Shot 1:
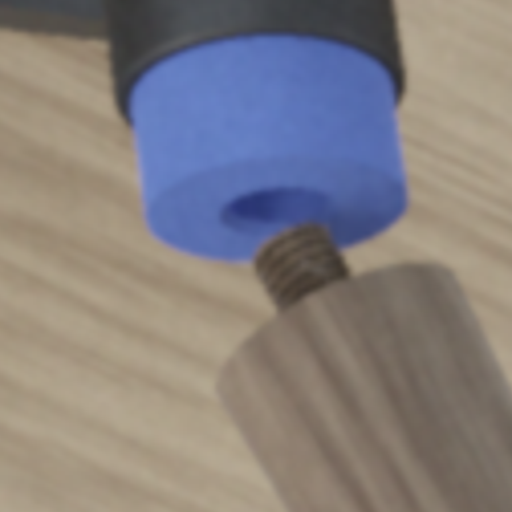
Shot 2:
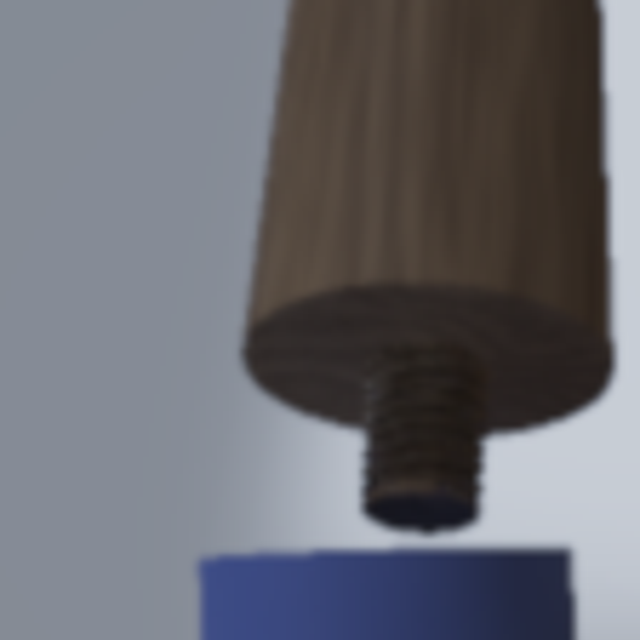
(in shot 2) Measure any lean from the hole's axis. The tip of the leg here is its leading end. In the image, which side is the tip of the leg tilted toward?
Left
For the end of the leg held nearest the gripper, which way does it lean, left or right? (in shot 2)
right
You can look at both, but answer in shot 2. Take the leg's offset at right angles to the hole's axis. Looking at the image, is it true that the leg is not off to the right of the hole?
No
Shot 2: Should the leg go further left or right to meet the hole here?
left
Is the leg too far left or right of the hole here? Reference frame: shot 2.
right
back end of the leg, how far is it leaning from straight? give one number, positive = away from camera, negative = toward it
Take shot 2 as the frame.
+19°
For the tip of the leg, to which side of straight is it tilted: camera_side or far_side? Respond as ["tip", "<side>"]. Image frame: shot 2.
["tip", "camera_side"]
